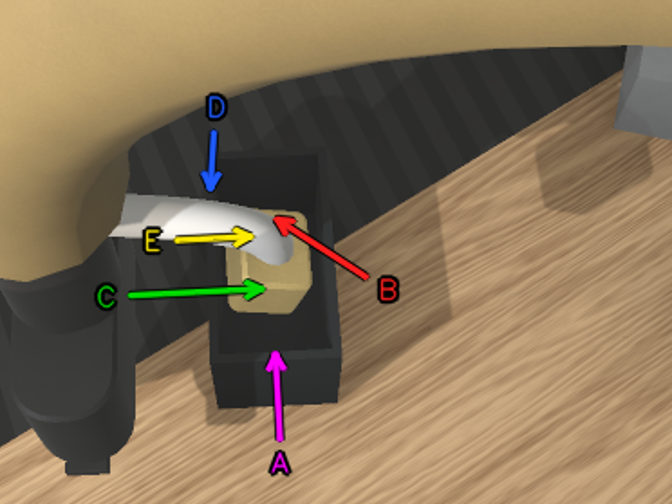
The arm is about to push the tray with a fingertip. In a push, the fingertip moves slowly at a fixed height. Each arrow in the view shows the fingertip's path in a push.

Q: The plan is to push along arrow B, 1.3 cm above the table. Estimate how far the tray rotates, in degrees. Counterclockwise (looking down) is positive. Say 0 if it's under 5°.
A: 30
